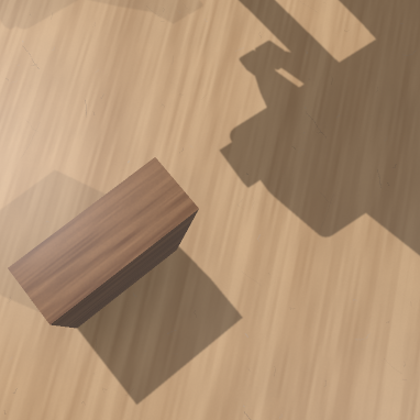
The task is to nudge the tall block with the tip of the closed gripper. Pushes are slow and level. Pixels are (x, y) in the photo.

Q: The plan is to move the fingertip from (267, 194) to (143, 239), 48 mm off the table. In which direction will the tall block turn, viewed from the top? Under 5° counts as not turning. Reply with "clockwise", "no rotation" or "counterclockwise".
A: no rotation
